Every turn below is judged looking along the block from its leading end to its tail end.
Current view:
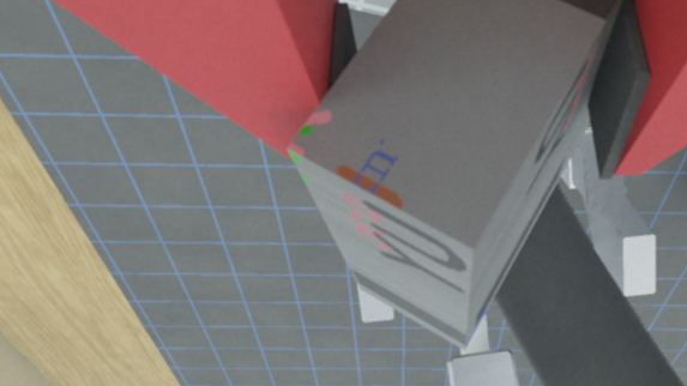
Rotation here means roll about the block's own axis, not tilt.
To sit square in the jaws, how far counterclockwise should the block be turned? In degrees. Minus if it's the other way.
-31

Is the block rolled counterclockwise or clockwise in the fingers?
Counterclockwise
